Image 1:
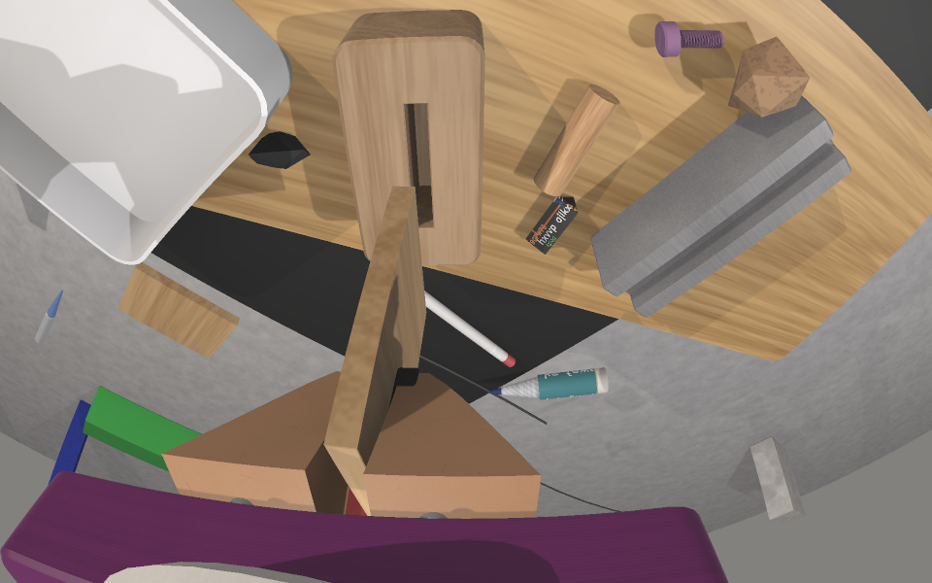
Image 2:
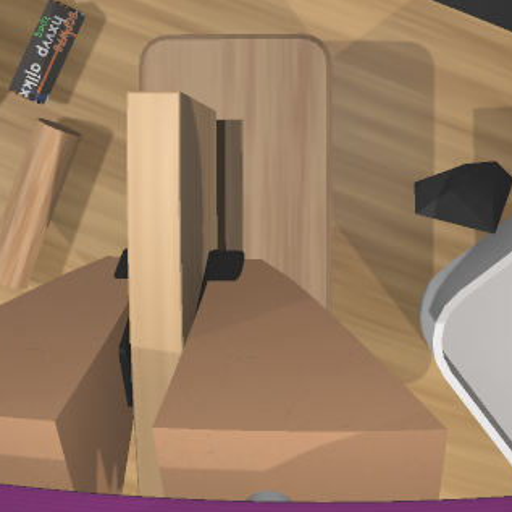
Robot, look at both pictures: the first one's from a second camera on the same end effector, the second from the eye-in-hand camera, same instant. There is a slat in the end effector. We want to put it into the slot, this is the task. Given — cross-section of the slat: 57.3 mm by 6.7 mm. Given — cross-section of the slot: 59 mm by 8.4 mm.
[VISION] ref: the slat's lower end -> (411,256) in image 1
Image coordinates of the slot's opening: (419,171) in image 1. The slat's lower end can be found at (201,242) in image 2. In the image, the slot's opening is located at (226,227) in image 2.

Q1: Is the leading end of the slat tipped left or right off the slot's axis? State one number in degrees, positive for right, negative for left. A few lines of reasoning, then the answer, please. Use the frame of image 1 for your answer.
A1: Leading end at (411,256)
50 mm back along its center line: (385,388)
If it were straight, that would be at (397,386)
The difference has a component of 12.5 px left
At about 3.76 px/mm, that's 12.5 / 3.76 = 3.3 mm
Its back end leans asin(3.3 / 50) = 4° that way, so its leading end points right
Final answer: 4
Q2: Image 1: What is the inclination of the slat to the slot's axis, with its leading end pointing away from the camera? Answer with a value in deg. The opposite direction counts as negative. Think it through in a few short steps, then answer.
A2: If it were straight, the slat would be seen about 43° from end-on
It's seen about 46° from end-on
Its back end leans 46 - 43 = 3° away from the camera, so its leading end points toward the camera
Final answer: -3
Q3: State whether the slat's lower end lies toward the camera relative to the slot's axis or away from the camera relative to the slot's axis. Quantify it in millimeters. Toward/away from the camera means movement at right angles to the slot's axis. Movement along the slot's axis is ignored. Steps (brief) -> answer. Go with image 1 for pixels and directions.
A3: Leading end at (411,256), slot at (419,171)
Gap along the axis ≈ 45.9 mm
Pushed straight in, it lands at (420,177)
Its miss has a component of 5.9 px away from the camera
Scale that way ≈ 2.08 px/mm
Offset = 5.9 / 2.08 = 2.8 mm
Final answer: Away, 2.8 mm
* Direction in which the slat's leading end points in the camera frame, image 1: [0.07, -0.75, 0.66]
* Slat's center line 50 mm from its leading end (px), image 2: (179,281)
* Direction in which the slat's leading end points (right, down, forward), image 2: [-0.07, 0.02, 1.00]
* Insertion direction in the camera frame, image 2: [0.00, -0.01, 1.00]
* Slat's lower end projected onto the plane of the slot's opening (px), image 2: (225,217)
